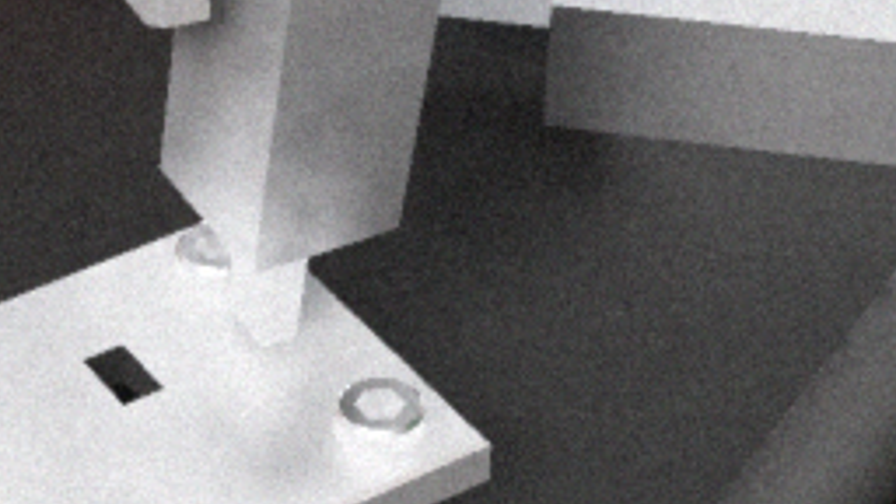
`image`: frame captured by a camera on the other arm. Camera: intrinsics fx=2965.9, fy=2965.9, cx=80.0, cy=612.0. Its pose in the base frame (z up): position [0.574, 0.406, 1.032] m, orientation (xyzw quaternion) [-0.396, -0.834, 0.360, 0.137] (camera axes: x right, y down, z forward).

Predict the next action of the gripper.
Swing the grasped part's top 7° left and 3° to the far side, pivoting on its tip. Shift the grasped part 10 mm left and 5 mm to the near side. Then push it straight in.
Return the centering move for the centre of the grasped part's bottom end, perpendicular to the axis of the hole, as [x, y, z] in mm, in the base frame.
[9.9, -4.6, 0.0]
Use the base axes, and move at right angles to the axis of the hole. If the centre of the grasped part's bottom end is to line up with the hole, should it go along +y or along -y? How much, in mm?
-y, 5 mm
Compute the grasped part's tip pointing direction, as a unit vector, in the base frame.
[0.04, -0.12, -0.99]
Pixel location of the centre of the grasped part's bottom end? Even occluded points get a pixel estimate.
x=260, y=321
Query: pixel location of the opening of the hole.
x=123, y=374
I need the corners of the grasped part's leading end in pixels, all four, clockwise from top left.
x=225, y=304, x=257, y=294, x=294, y=338, x=263, y=349
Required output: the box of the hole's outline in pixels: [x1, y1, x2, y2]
[81, 343, 165, 406]
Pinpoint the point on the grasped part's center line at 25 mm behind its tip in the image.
x=301, y=38
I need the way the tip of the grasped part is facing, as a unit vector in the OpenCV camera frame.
[-0.06, 0.67, 0.74]
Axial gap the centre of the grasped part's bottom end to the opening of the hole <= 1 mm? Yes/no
Yes
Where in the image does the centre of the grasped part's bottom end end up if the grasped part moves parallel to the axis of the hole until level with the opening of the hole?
x=260, y=327
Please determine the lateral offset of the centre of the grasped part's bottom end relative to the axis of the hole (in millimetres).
11 mm
